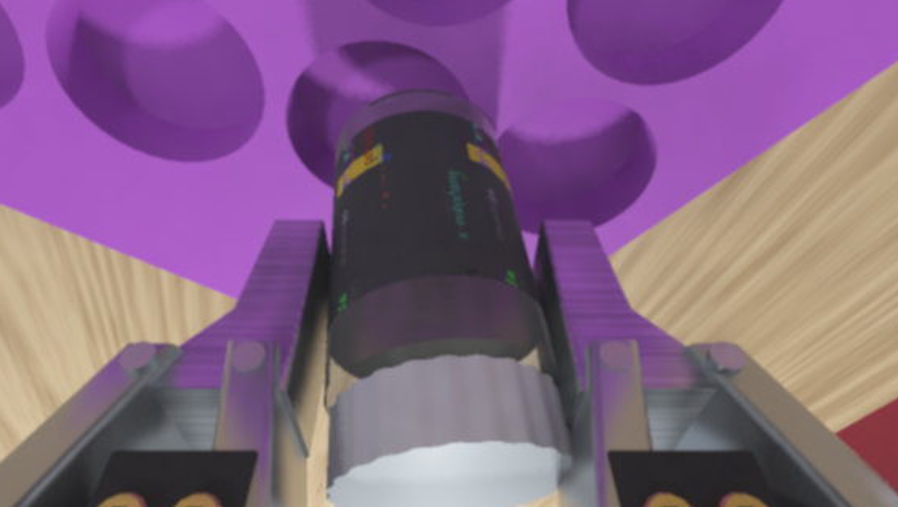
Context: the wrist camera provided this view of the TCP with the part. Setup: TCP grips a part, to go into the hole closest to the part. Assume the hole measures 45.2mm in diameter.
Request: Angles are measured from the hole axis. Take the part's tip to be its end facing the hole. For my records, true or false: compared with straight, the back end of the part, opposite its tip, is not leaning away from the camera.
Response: False
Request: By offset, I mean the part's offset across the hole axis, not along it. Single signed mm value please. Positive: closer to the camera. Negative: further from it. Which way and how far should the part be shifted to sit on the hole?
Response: 4.7
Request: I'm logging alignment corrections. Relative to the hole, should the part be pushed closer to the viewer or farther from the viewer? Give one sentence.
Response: It should be pushed closer to the viewer.
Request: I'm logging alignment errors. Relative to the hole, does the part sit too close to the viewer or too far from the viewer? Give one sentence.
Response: It sits too far from the viewer.
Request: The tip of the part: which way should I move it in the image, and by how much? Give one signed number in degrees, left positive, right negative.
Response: -4°
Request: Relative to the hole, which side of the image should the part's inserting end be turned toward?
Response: Right
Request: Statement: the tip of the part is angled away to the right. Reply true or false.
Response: false
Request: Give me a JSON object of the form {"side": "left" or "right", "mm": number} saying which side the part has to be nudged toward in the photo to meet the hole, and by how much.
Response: {"side": "left", "mm": 9.0}
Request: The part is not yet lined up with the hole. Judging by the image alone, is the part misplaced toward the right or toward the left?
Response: Toward the right
